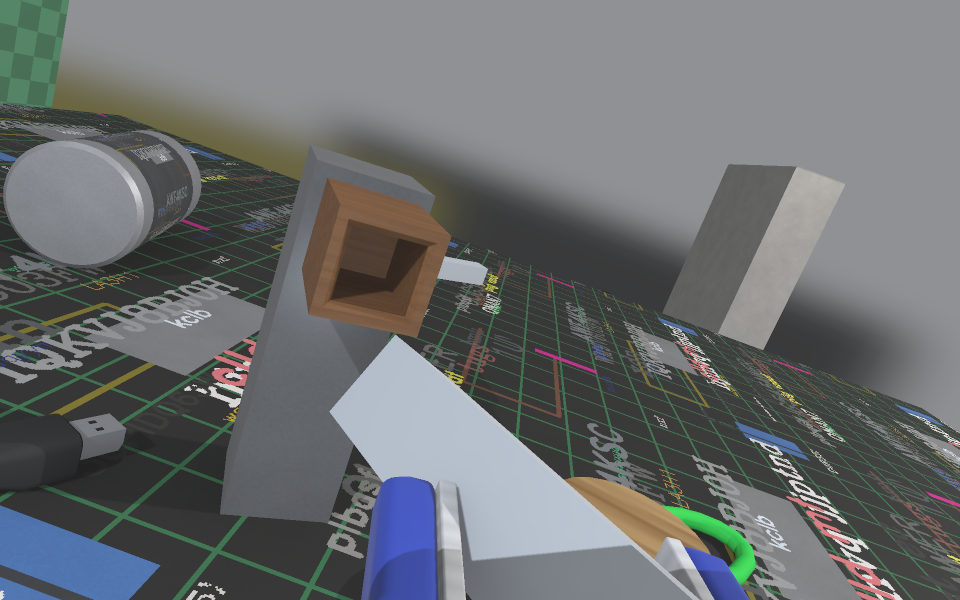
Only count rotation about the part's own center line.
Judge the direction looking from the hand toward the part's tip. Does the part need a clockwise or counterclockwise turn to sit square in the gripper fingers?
Counterclockwise

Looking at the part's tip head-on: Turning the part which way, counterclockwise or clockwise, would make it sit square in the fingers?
Clockwise

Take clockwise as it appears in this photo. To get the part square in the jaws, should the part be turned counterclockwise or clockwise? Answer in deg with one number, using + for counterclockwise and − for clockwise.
28
